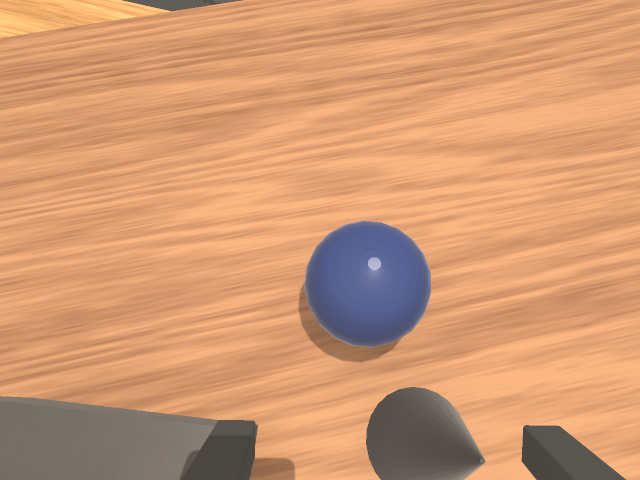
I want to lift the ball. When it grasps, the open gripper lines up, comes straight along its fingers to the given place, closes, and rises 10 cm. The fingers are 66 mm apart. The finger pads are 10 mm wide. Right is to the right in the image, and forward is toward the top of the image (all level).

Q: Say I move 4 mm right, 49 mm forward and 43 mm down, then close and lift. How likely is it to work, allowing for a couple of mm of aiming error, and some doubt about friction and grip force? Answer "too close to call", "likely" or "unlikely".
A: unlikely

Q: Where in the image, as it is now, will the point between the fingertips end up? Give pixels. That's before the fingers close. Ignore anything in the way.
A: [375, 292]

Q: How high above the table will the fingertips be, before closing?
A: 50 mm
